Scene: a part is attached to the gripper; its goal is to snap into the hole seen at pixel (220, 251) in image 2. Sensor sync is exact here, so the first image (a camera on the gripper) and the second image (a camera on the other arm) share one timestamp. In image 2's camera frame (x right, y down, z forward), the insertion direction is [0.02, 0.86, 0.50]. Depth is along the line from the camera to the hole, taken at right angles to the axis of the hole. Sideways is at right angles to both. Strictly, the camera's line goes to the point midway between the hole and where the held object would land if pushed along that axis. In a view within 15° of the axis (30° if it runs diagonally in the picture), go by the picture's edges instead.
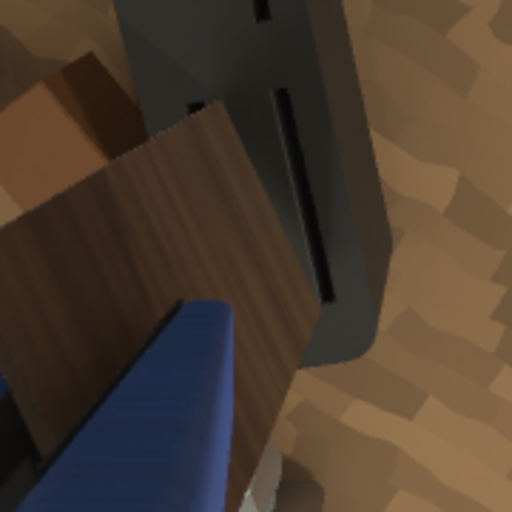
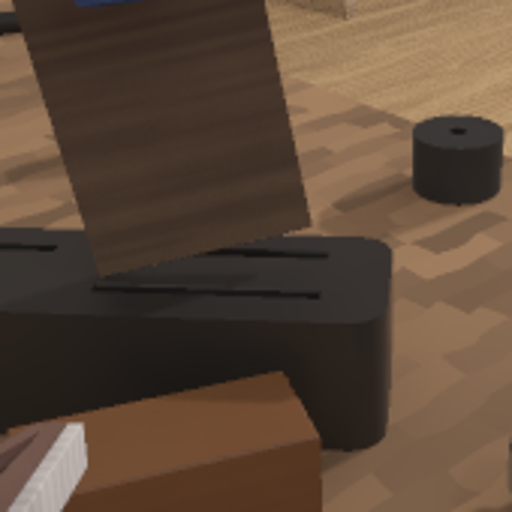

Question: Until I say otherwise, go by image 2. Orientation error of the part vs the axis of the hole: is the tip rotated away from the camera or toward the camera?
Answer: toward
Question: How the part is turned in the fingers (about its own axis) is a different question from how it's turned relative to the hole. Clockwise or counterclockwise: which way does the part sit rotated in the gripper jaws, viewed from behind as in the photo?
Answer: Counterclockwise
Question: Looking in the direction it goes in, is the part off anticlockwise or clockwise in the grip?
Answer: anticlockwise
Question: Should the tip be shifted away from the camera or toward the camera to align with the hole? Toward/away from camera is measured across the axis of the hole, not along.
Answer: away
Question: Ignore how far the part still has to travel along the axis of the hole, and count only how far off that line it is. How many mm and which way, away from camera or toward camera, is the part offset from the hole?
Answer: 6.4 mm toward the camera.
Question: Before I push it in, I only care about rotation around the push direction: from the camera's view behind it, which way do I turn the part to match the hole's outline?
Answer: Clockwise
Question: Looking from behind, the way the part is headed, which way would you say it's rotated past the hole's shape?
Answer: Counterclockwise.
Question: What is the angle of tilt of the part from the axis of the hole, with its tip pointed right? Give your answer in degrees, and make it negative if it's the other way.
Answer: +9
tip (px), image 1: [267, 205]
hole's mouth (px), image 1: [304, 198]
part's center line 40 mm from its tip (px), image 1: [201, 288]
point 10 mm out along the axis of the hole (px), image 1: [293, 222]
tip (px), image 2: [207, 250]
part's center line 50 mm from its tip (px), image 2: [152, 44]
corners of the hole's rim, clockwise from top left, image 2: [118, 245], [328, 251], [326, 258], [114, 252]
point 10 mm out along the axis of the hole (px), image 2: [217, 215]
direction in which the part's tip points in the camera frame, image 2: [0.18, 0.87, 0.45]
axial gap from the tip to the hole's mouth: 4.0 mm
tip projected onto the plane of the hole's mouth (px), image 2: [208, 265]
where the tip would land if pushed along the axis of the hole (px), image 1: [271, 196]
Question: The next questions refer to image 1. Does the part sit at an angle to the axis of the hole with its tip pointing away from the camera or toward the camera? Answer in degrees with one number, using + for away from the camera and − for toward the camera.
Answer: +9
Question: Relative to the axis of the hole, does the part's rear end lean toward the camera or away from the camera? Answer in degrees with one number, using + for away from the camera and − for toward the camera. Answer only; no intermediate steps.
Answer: -9
